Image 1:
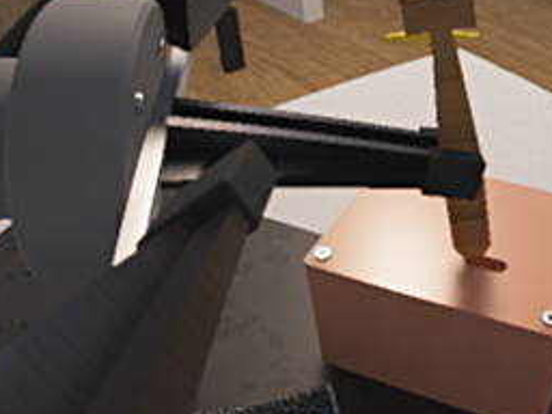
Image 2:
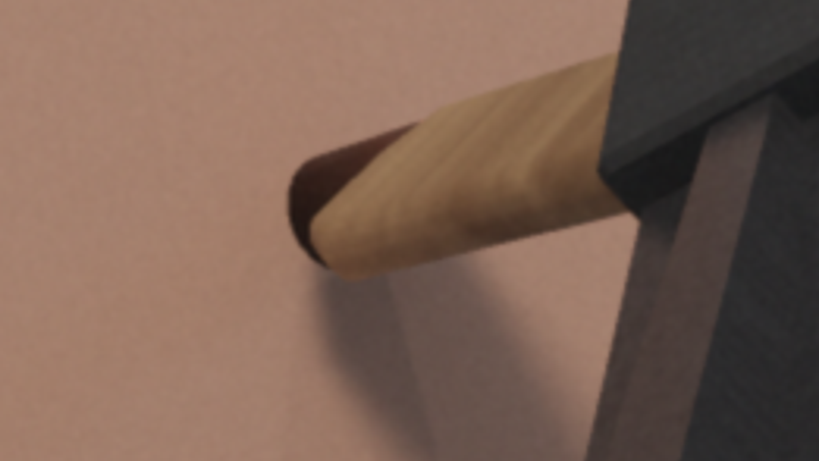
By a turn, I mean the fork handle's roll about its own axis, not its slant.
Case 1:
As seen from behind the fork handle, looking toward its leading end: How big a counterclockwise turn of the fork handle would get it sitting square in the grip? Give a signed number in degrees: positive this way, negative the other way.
+12

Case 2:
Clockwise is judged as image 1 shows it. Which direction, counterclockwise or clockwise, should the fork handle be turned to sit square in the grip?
Counterclockwise

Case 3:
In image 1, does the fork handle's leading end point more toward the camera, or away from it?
Away
